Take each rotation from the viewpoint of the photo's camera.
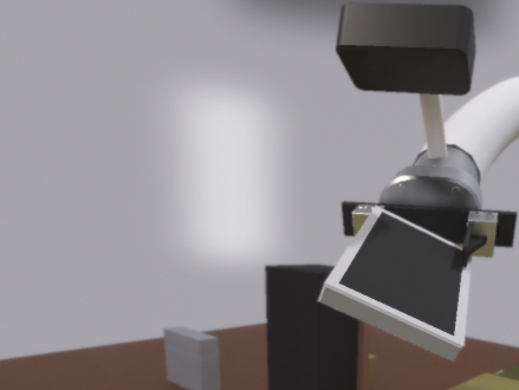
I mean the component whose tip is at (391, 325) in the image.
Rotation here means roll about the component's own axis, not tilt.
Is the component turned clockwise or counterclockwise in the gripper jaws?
Clockwise

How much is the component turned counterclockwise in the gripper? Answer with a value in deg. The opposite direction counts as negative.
-24
